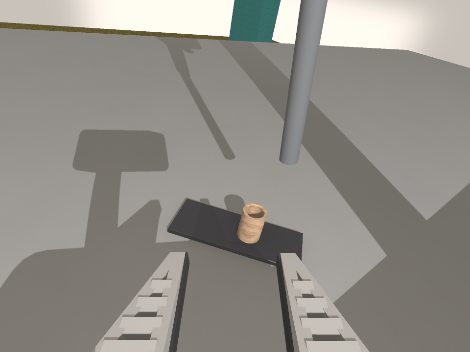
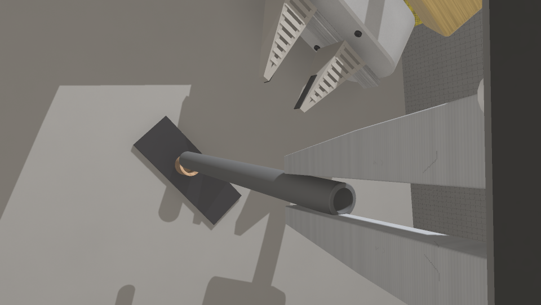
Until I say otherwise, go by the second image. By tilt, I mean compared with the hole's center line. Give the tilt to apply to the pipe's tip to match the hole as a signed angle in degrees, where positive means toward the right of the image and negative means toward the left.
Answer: +7°

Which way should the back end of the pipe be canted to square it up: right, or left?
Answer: It should be canted left.

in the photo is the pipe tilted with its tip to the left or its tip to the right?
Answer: left

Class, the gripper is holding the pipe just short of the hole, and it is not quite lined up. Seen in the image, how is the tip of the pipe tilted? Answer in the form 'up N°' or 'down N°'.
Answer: up 5°

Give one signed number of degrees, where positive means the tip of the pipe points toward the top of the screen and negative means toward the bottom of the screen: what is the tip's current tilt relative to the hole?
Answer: 5

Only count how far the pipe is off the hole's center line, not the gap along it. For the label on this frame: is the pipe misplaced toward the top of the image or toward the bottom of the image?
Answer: Top

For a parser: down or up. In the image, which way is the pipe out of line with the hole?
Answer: up

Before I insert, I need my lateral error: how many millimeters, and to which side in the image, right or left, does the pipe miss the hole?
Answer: 9.6 mm, left

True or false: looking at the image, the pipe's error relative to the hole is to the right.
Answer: False
